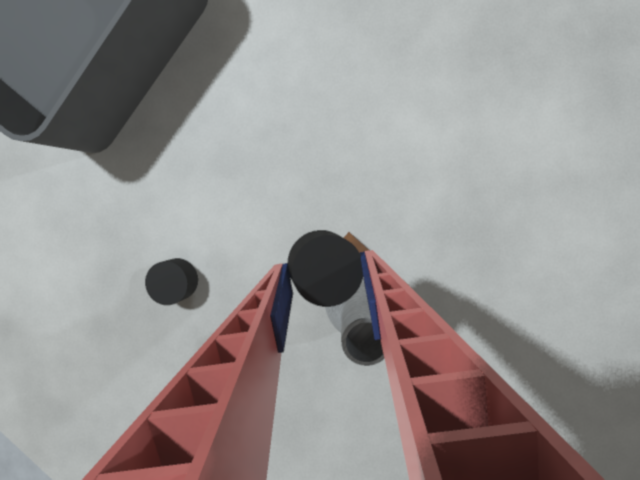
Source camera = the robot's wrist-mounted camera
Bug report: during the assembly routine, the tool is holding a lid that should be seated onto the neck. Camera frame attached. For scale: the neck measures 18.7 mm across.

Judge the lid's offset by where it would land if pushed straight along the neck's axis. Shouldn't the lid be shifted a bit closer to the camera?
No

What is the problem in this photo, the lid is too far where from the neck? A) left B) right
A

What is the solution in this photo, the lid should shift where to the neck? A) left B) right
B

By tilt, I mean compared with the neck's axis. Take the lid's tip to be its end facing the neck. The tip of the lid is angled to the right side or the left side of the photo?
It is angled to the left side.

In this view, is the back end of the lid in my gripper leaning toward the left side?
No

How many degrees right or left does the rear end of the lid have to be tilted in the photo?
11.8° left.
